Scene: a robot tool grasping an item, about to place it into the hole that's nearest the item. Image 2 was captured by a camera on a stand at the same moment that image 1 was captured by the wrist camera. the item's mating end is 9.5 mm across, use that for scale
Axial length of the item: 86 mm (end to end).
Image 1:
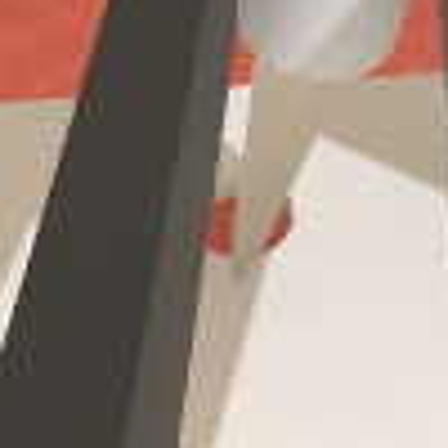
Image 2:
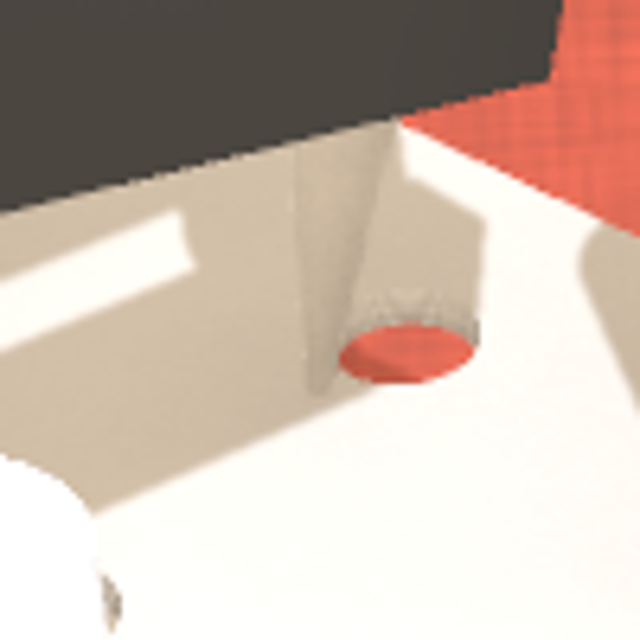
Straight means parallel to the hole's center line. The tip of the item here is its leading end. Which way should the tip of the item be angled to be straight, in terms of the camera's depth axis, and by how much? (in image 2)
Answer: Toward the camera, 10°
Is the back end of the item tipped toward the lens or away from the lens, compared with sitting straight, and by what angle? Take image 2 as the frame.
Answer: Toward the lens, 10°
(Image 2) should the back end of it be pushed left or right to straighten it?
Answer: left
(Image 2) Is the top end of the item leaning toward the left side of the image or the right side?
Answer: Right side
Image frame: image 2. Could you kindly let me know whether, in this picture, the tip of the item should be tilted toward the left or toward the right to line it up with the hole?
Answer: The tip should be tilted toward the right.
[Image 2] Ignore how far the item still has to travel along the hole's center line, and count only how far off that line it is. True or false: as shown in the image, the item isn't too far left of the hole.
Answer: False
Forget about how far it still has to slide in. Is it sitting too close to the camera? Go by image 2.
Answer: Yes
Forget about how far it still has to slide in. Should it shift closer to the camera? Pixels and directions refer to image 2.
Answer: No
